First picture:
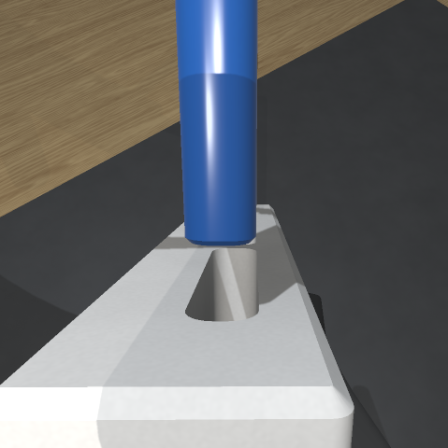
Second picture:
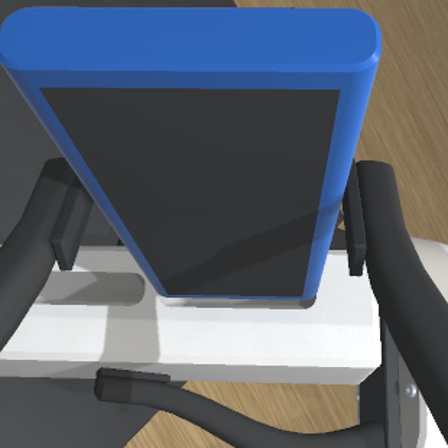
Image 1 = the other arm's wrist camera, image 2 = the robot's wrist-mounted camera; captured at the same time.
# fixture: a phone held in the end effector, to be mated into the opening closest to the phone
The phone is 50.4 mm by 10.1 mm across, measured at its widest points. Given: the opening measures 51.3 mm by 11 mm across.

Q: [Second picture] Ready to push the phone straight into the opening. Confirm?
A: Yes. It's lined up and straight, so push it straight in.
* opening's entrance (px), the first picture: (229, 273)
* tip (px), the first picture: (229, 220)
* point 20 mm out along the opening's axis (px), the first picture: (228, 169)
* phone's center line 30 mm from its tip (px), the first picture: (226, 44)
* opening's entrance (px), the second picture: (237, 291)
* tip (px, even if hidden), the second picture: (236, 283)
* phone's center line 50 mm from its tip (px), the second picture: (226, 231)
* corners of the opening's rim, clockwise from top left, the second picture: (160, 273), (316, 275), (316, 309), (157, 306)
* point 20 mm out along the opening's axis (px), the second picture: (233, 275)
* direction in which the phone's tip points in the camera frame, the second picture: [0.03, 0.43, 0.90]
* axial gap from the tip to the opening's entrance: 10.6 mm
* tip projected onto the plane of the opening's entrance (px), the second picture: (238, 291)
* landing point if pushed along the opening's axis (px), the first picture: (229, 274)
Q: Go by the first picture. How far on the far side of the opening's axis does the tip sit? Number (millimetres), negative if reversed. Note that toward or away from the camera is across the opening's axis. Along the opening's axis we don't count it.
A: -0.3
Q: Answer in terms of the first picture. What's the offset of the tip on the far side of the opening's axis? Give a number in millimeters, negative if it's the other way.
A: -0.3
